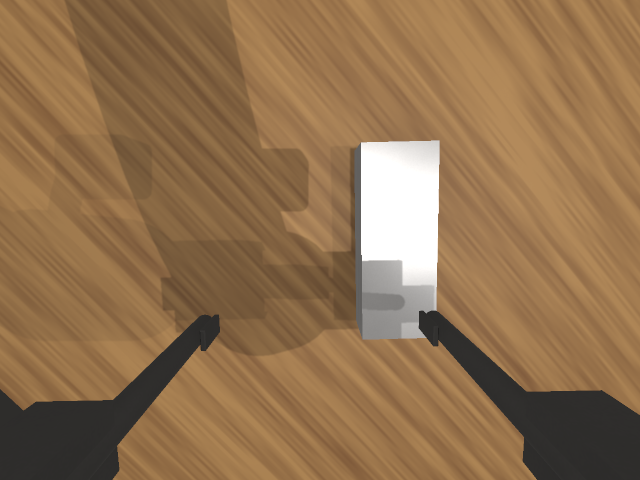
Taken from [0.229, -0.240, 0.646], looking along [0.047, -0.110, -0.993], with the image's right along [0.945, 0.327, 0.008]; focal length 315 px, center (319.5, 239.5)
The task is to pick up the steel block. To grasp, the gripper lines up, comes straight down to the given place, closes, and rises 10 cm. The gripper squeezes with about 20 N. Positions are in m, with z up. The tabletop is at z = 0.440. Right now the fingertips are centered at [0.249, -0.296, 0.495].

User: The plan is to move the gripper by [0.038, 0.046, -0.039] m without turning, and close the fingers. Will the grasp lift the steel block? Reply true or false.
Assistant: true

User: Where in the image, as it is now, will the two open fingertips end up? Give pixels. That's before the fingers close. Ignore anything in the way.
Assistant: [321, 250] and [483, 247]

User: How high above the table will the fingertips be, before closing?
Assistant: 0.016 m
